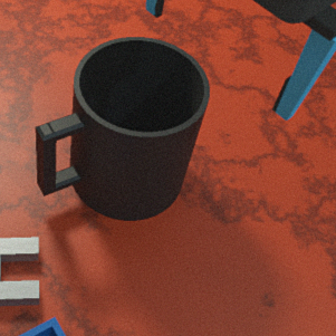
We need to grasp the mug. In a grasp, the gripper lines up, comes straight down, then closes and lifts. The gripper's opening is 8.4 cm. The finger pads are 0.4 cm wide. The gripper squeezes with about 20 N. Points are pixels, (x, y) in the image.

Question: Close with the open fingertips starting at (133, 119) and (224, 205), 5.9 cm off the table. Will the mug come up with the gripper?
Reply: Yes
